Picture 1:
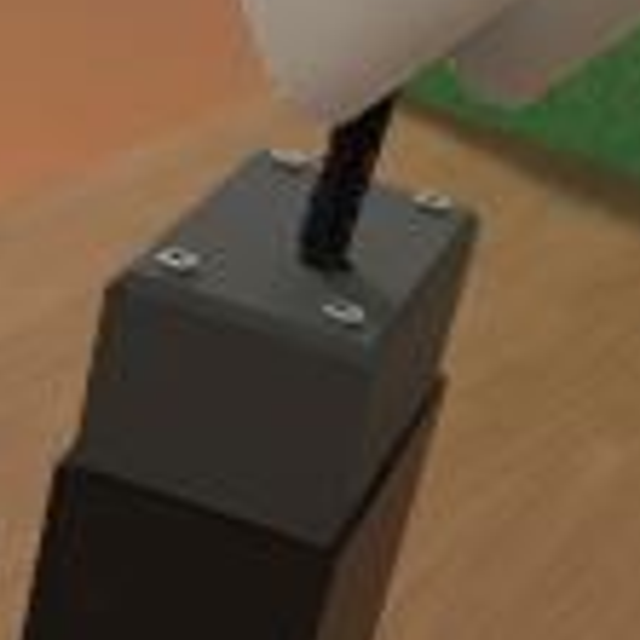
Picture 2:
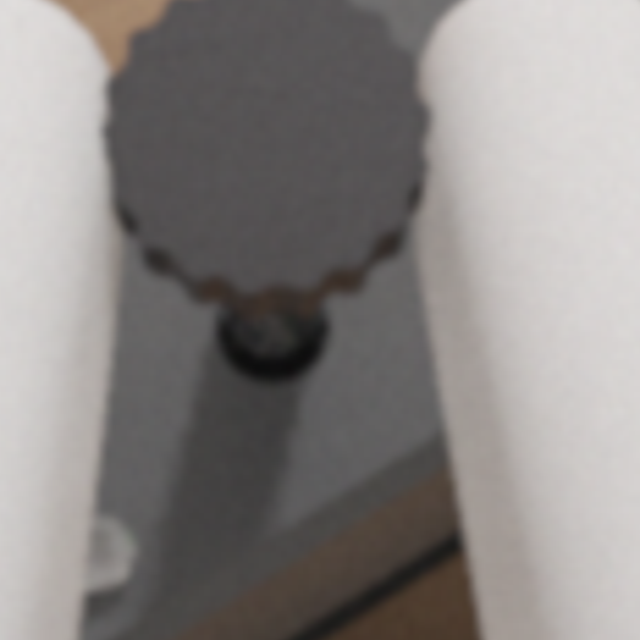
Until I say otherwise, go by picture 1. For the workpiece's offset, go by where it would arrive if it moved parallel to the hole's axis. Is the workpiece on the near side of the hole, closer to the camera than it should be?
No

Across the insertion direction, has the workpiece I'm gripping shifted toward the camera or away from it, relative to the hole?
It has shifted away from the camera.

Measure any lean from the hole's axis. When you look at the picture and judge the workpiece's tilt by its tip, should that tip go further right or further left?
The tip should go further right.

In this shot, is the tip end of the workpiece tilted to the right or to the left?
It's tilted to the left.

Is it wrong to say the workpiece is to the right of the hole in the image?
Yes

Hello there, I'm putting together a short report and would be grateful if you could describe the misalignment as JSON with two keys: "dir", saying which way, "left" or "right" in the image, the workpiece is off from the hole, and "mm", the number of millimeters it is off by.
{"dir": "left", "mm": 1.0}

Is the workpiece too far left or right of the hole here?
left

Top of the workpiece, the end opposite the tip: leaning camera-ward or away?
Camera-ward
